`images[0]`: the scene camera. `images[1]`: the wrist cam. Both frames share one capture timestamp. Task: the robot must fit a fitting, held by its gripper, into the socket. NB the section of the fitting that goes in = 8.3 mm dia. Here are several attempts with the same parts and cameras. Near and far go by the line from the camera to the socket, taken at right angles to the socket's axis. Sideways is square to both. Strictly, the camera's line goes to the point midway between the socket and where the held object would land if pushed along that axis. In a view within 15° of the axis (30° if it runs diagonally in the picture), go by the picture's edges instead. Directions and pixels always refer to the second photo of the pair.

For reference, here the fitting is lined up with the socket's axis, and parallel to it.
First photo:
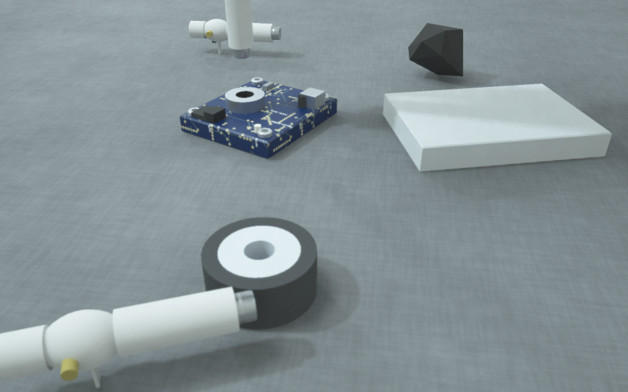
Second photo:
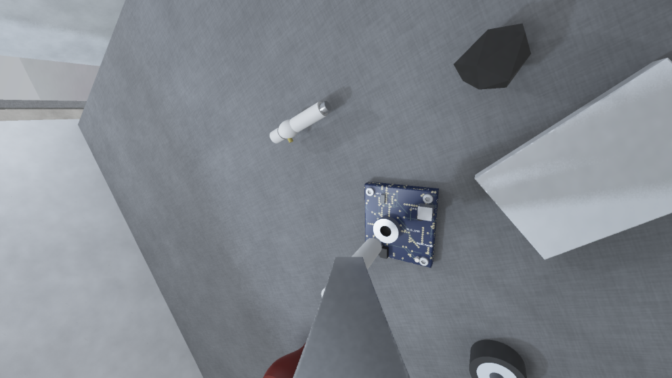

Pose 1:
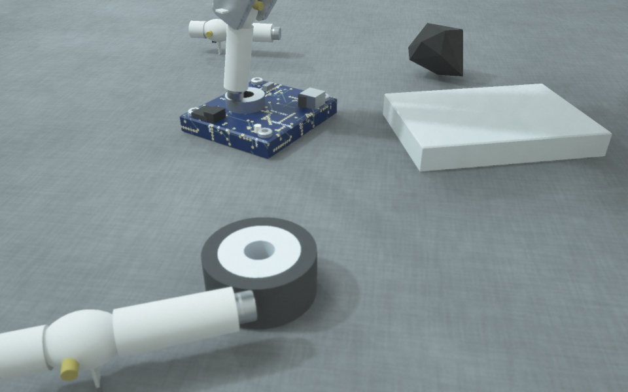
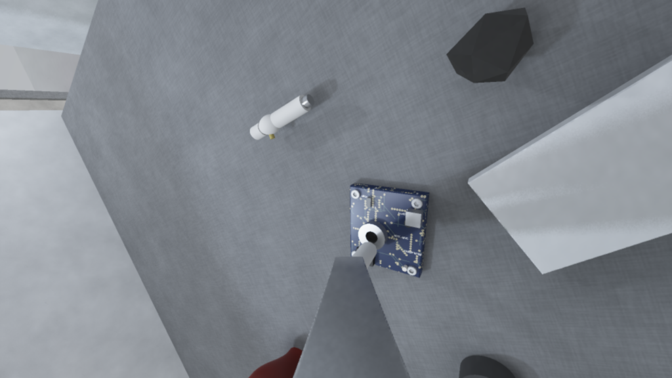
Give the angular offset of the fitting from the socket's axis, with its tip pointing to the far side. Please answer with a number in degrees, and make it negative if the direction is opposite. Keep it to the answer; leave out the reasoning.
+8
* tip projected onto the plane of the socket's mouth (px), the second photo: (371, 246)
